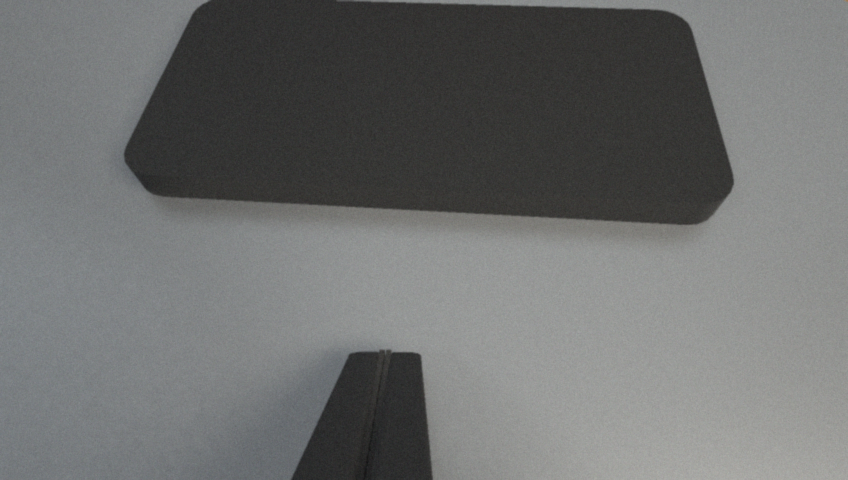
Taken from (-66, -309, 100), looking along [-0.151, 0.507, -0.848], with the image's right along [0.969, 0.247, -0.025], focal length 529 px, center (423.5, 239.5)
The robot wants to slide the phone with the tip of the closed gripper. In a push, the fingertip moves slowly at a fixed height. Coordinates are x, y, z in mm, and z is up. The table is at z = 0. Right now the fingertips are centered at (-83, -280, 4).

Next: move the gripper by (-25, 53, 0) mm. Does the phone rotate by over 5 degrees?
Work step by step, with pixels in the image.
The push goes from (386, 362) to (352, 133).
In the image, it goes mostly up.
The center of mass is at (427, 96).
The push's line passes left of the center of mass.
Pushing up, left of the center of mass, turns it clockwise.
Answer: Yes
